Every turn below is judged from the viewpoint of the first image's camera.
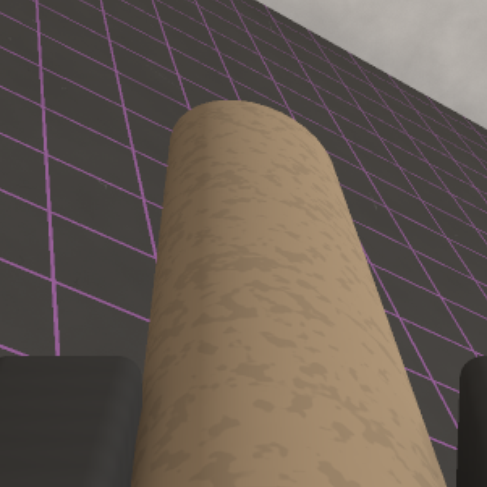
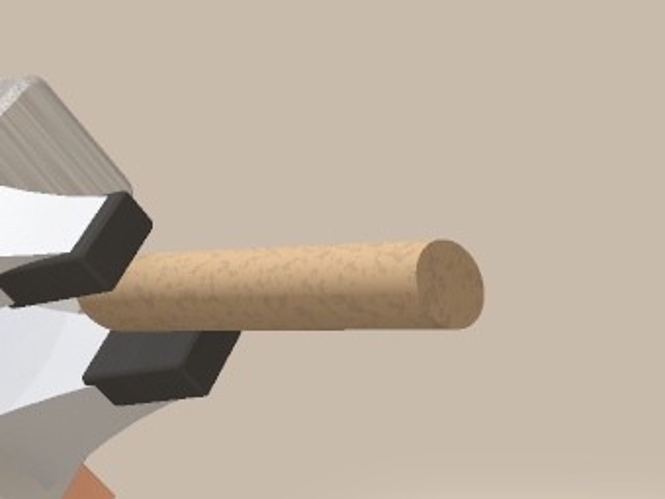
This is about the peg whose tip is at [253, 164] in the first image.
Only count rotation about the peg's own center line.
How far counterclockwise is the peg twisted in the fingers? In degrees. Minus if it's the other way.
-28

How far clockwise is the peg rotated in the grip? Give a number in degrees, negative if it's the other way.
28
